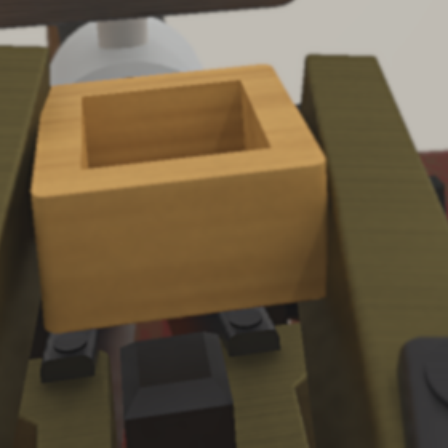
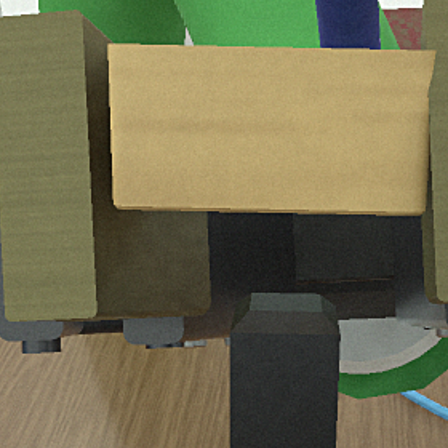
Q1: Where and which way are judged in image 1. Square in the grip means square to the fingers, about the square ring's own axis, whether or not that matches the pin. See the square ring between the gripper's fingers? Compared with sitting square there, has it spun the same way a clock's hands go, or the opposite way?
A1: It has spun the opposite way to a clock's hands, by 6°.

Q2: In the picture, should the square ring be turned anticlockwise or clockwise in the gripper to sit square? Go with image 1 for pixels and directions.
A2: clockwise

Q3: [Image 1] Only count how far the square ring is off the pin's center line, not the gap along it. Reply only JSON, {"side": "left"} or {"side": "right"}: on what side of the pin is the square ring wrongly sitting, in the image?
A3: {"side": "right"}

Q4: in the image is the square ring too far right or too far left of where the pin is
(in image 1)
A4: too far right

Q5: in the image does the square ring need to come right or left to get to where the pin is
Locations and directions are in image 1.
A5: left

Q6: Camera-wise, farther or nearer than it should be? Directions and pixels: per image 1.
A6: Farther
